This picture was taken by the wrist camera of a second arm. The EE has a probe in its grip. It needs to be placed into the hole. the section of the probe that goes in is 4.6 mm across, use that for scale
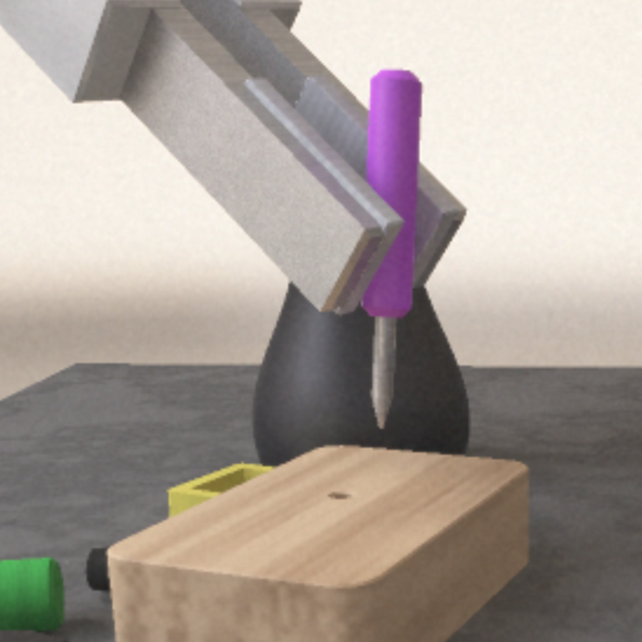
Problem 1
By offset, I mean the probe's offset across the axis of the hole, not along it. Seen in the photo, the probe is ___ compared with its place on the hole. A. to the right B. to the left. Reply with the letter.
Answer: A
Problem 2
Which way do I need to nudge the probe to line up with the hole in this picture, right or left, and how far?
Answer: Left, 9 mm
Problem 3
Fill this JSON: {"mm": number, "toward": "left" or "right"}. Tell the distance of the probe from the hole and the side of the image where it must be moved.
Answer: {"mm": 9, "toward": "left"}
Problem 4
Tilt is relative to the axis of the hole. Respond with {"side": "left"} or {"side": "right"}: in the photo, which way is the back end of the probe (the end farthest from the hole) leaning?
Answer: {"side": "right"}
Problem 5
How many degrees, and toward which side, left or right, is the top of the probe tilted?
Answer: 4.5 degrees, right
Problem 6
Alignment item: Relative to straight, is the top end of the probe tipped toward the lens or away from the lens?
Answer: The top end is tipped 4.6° away from the lens.
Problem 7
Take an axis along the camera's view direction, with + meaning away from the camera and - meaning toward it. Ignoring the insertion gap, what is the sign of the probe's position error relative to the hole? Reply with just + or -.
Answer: +
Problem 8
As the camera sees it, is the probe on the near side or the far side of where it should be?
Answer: the far side
